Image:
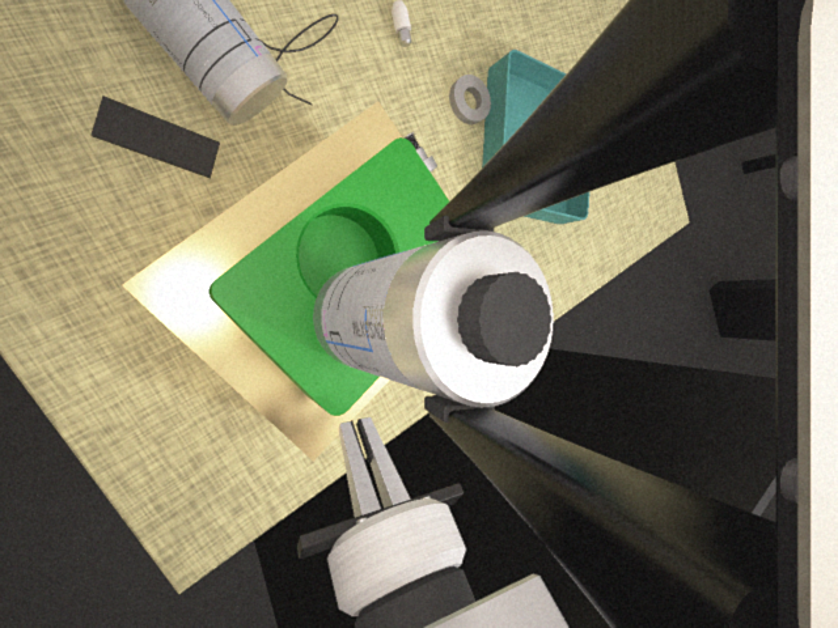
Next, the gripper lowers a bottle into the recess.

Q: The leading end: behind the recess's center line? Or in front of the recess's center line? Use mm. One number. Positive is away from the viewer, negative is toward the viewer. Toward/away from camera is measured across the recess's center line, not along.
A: 1.0
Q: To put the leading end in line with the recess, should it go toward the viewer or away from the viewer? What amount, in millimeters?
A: 1.0 mm toward
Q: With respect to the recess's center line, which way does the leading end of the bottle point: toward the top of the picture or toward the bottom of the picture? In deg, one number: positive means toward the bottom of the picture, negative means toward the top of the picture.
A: 2
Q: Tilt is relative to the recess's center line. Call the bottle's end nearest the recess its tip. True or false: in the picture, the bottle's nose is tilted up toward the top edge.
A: False
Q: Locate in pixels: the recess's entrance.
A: [351, 258]
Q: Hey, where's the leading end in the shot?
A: [362, 316]
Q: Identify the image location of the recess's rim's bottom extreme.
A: [356, 308]
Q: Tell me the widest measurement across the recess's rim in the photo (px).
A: 104
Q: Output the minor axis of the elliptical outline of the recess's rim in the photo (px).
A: 96
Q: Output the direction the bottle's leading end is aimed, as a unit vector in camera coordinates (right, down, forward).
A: [-0.49, 0.00, 0.87]
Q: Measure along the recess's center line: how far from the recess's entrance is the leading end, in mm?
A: 7.5 mm
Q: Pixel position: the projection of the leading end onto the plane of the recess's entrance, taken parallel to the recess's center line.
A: [358, 316]
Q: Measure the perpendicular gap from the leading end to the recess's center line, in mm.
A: 36.7
